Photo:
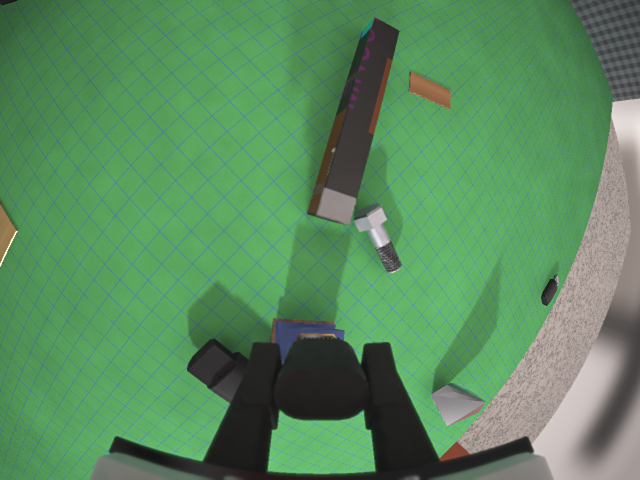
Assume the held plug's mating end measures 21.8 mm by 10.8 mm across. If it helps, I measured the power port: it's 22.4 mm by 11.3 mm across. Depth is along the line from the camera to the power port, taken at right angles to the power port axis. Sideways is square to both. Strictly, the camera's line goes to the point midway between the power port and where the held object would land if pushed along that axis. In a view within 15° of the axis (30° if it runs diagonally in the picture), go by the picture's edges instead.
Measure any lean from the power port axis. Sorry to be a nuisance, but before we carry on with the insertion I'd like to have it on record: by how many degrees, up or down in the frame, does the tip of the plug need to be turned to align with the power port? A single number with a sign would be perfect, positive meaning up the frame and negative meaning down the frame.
-15°
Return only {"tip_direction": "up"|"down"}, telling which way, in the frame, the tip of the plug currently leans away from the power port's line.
{"tip_direction": "up"}
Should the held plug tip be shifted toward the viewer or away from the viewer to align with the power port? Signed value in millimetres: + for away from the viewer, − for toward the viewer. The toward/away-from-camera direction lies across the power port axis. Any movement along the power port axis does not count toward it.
0
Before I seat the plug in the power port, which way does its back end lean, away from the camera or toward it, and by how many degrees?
Toward the camera, by 17 degrees.
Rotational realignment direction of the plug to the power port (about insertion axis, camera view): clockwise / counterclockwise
clockwise
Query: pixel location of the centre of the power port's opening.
(317, 346)
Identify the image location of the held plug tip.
(321, 348)
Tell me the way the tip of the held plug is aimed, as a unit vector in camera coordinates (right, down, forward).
[0.00, 0.12, 0.99]
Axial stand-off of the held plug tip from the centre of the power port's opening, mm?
6 mm
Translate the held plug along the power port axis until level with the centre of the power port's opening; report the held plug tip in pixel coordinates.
(316, 346)
